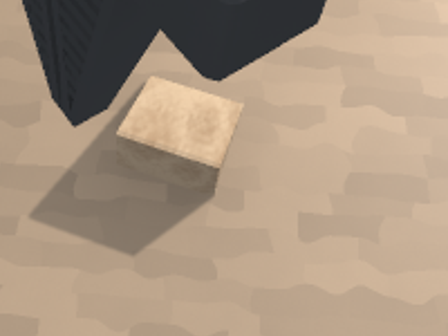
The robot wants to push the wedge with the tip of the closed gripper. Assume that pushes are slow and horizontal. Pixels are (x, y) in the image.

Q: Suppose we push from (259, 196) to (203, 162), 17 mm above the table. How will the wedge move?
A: It slides, and turns clockwise by about 15° (seen from above).
